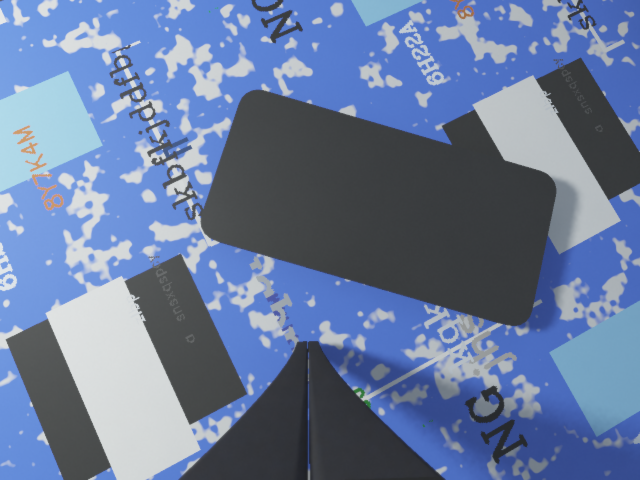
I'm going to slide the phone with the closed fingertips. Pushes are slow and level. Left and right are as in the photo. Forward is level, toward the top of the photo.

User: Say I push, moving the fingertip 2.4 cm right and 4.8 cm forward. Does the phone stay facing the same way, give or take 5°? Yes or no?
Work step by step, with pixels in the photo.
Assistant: The push goes from (307, 344) to (362, 235).
In the photo, it goes mostly up.
The center of mass is at (380, 206).
The push's line passes through the center of mass.
Pushing up, through the center of mass, slides it with almost no turn.
Answer: Yes
